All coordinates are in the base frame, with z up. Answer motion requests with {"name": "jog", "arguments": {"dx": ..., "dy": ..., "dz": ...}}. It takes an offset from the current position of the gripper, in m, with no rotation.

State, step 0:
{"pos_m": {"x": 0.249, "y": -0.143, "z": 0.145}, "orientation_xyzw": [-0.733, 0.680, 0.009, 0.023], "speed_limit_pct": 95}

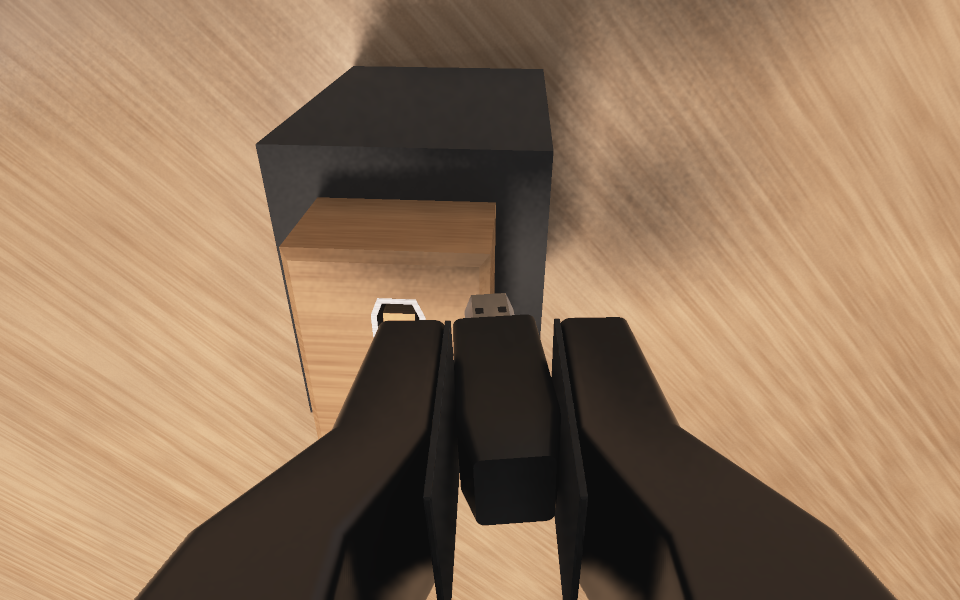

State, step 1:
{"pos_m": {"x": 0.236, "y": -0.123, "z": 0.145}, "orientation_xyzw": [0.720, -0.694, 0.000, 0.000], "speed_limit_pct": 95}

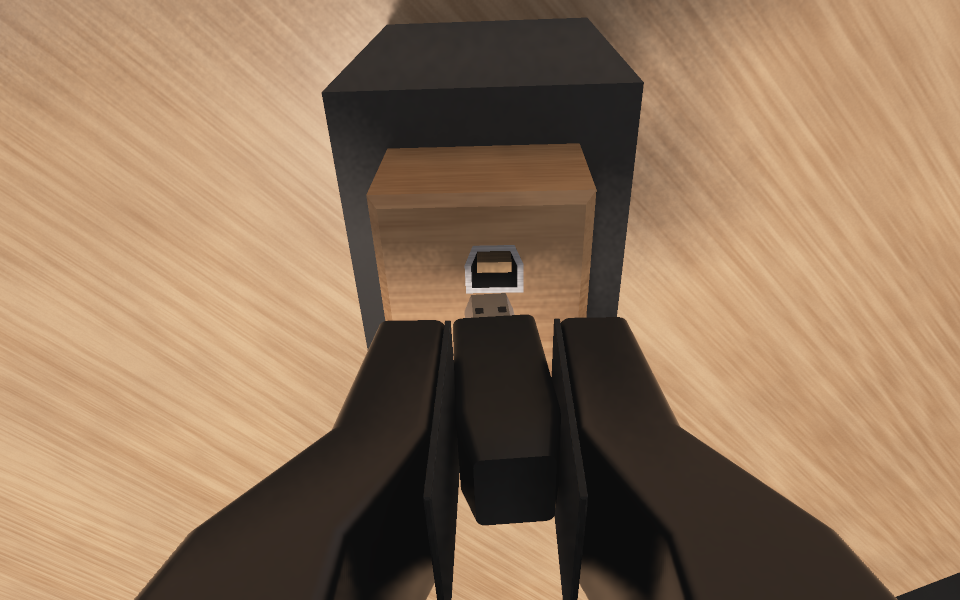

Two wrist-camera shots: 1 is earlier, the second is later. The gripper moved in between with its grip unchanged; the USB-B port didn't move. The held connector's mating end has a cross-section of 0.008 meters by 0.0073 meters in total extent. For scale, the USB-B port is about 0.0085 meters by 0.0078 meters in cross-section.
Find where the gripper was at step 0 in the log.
{"x": 0.249, "y": -0.143, "z": 0.145}
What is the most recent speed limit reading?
95%
